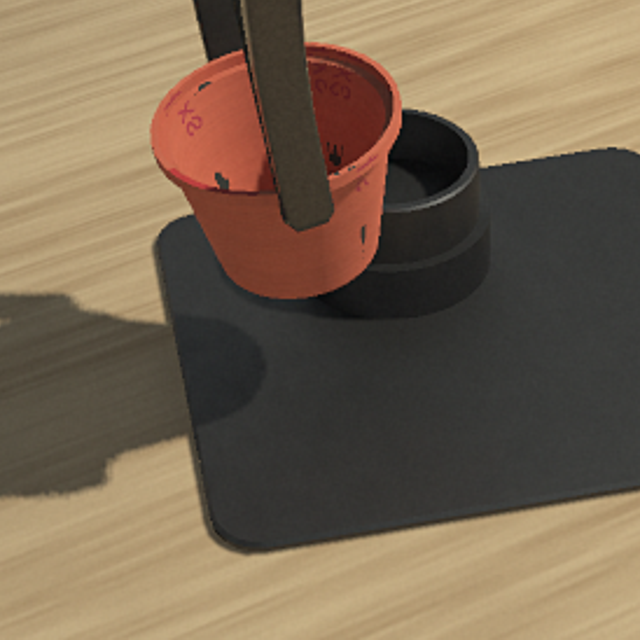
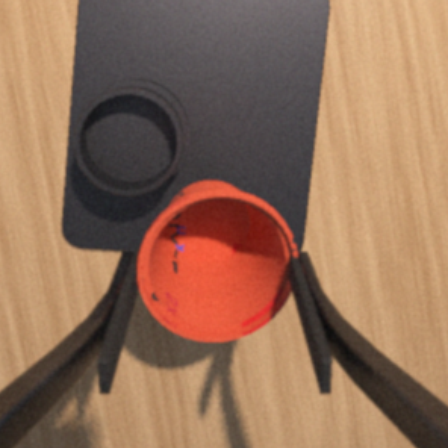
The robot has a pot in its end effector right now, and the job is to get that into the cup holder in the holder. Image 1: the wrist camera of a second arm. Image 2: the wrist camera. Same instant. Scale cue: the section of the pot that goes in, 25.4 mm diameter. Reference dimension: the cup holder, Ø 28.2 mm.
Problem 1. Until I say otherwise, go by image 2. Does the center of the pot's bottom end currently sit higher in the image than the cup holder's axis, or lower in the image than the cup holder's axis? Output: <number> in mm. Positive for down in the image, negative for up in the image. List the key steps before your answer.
Leading end at [209, 222], cup holder at [128, 142]
Gap along the axis ≈ 4.1 mm
Pushed straight in, it lands at [208, 218]
Its miss has a component of 76.9 px down in the image
Scale that way ≈ 3.36 px/mm
Offset = 76.9 / 3.36 = 22.9 mm
So: 22.9

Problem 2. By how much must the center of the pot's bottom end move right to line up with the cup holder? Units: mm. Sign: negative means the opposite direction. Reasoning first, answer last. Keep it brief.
Leading end at [209, 222], cup holder at [128, 142]
Gap along the axis ≈ 4.1 mm
Pushed straight in, it lands at [208, 218]
Its miss has a component of 79.3 px right
Scale that way ≈ 3.43 px/mm
Offset = 79.3 / 3.43 = 23.1 mm
So: -23.1

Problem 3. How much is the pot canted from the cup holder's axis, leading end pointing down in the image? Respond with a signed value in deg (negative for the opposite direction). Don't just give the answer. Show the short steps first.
Leading end at [209, 222]
20 mm back along its center line: [216, 256]
If it were straight, that would be at [213, 249]
The difference has a component of 7.4 px down in the image
At about 3.95 px/mm, that's 7.4 / 3.95 = 1.9 mm
Its rear end leans asin(1.9 / 20) = 5° that way, so its leading end points up in the image
So: -5
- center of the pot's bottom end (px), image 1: [298, 242]
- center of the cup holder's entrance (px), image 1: [386, 156]
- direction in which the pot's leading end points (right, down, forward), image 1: [0.20, 0.81, 0.56]
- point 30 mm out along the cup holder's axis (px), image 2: [114, 164]
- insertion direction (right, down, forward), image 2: [-0.07, -0.08, 0.99]
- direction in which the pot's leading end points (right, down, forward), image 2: [-0.10, -0.17, 0.98]
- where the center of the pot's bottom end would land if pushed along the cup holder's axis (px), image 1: [299, 262]

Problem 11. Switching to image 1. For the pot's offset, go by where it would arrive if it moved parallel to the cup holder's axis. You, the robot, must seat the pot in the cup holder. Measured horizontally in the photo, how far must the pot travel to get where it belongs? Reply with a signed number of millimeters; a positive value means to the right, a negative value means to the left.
+15.5 mm
